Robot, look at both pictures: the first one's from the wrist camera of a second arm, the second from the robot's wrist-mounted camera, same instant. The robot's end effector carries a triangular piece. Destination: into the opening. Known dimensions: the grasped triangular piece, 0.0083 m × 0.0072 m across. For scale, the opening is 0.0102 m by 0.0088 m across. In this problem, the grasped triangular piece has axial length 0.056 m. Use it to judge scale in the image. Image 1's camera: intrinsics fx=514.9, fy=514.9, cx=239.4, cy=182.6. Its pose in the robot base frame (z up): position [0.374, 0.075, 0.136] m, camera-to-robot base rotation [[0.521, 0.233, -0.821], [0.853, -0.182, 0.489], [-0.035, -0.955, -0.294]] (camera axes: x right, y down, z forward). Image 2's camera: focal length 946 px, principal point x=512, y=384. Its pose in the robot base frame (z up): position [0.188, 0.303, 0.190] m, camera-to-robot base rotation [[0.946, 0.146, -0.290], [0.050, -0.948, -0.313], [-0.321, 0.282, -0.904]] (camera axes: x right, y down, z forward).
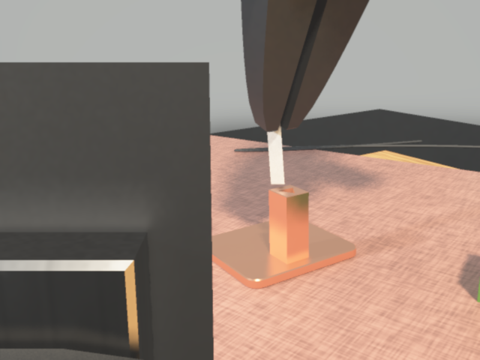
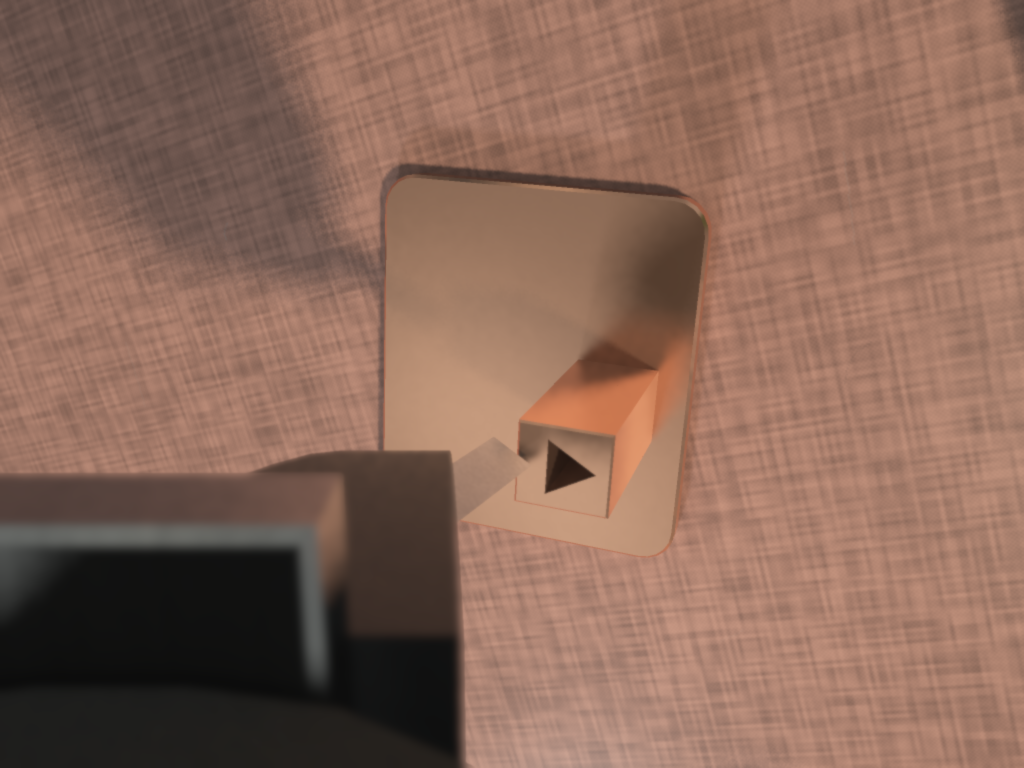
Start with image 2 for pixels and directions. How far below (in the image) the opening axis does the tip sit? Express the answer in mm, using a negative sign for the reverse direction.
-1.0
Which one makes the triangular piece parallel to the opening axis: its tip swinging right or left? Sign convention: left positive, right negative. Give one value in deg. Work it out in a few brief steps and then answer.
Tip at x=506, y=461
10 mm back along its center line: x=479, y=480
If it were straight, that would be at x=486, y=483
The difference has a component of 7.0 px left
At about 5.83 px/mm, that's 7.0 / 5.83 = 1.2 mm
Its back end leans asin(1.2 / 10) = 7° that way, so its tip points right
Final answer: 7
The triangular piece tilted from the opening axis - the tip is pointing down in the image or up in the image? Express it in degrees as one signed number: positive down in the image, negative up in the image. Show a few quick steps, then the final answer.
Tip at x=506, y=461
10 mm back along its center line: x=479, y=480
If it were straight, that would be at x=486, y=483
The difference has a component of 1.5 px up in the image
At about 5.69 px/mm, that's 1.5 / 5.69 = 0.3 mm
Its back end leans asin(0.3 / 10) = 2° that way, so its tip points down in the image
Final answer: 2
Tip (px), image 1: x=279, y=183
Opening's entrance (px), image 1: x=288, y=190
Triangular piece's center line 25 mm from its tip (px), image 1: x=276, y=140
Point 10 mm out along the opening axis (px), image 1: x=288, y=173
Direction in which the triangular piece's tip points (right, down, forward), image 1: [0.08, 0.98, 0.18]
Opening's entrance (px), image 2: x=562, y=469
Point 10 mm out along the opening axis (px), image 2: x=545, y=492
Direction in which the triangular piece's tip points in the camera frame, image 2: [0.43, -0.24, 0.87]
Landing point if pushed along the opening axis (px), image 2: x=509, y=457
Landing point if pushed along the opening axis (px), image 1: x=279, y=186
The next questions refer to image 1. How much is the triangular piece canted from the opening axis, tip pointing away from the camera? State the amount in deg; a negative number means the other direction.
-6
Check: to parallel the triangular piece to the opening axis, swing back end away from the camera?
No
